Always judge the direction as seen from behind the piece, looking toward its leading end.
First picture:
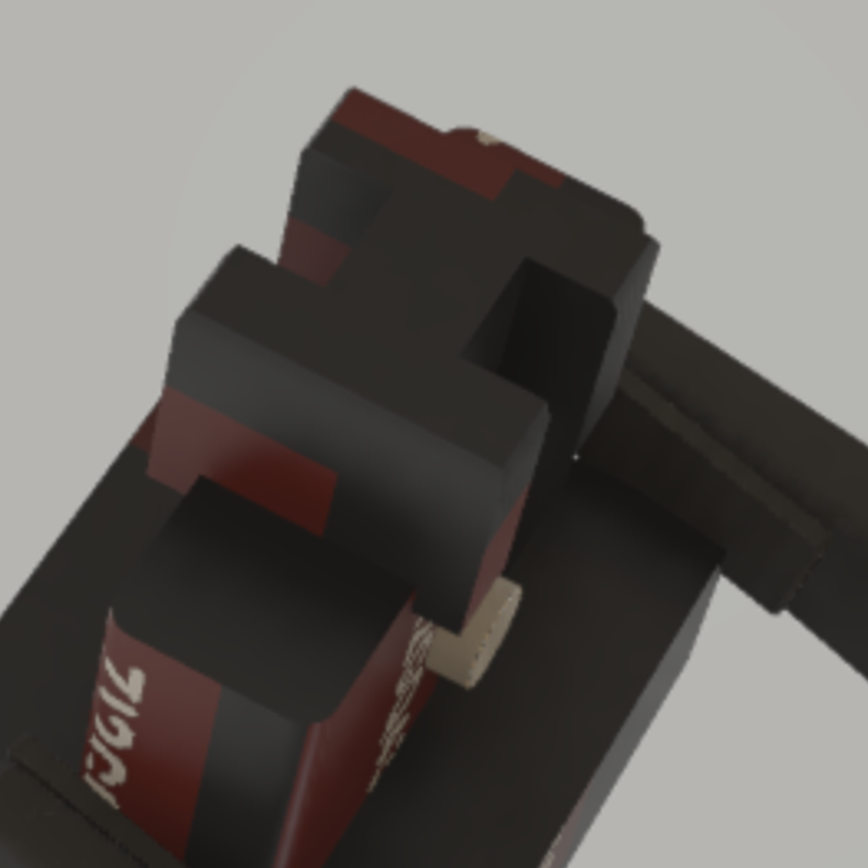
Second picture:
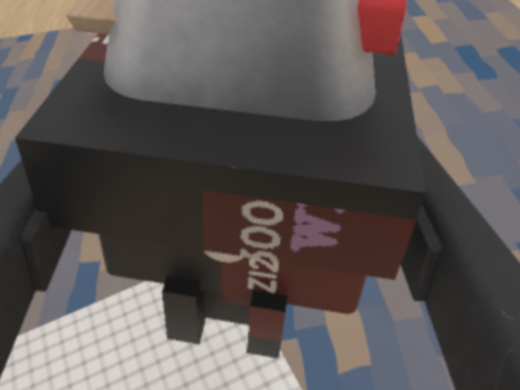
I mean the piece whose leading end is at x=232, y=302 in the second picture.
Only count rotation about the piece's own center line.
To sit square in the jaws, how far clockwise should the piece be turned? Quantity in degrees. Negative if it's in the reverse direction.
-9
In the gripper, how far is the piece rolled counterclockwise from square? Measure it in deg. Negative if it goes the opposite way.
-9
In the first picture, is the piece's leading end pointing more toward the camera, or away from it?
toward
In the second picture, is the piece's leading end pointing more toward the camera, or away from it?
away
